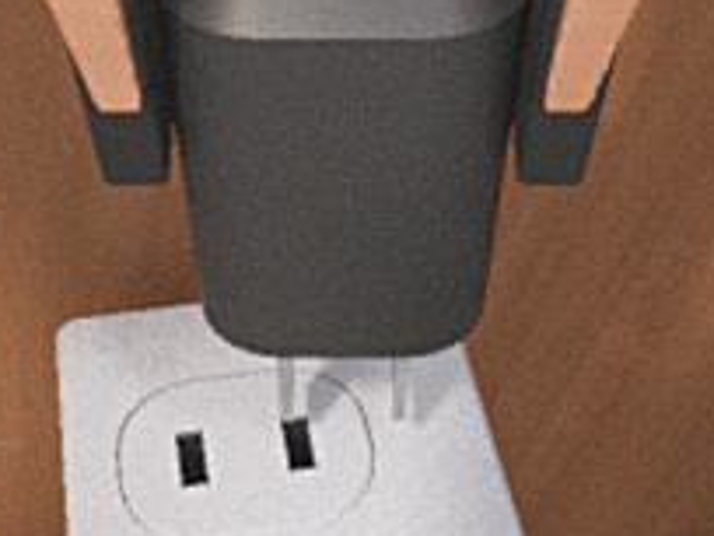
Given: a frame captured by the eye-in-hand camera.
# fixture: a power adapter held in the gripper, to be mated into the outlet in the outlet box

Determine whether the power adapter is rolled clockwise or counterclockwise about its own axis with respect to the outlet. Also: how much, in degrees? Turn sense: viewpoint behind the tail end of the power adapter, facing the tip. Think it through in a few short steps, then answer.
Across its tip, its midline runs from [281, 401] to [404, 401]
Matched to the outlet, that would run from [282, 410] to [403, 393]
So it's rolled about 10° clockwise
So: 10° clockwise
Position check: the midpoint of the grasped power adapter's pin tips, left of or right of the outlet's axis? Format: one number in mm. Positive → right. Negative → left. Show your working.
Tip at [342, 401], outlet at [245, 450]
Gap along the axis ≈ 6.2 mm
Pushed straight in, it lands at [342, 434]
Its miss has a component of 98.5 px right
Scale that way ≈ 8.37 px/mm
Offset = 98.5 / 8.37 = 11.8 mm
So: 11.8
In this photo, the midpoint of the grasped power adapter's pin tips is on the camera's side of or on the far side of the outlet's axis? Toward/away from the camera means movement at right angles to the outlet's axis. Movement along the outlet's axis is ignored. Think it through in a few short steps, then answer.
Tip at [342, 401], outlet at [245, 450]
Gap along the axis ≈ 6.2 mm
Pushed straight in, it lands at [342, 434]
Its miss has a component of 10.8 px away from the camera
Scale that way ≈ 6.69 px/mm
Offset = 10.8 / 6.69 = 1.6 mm
So: Far side
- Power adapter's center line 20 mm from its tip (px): [342, 274]
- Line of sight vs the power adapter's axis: 39°
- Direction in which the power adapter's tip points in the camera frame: [0.00, 0.53, 0.85]
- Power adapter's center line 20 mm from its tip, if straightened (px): [342, 274]
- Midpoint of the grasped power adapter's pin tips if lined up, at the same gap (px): [241, 418]
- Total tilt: 0°
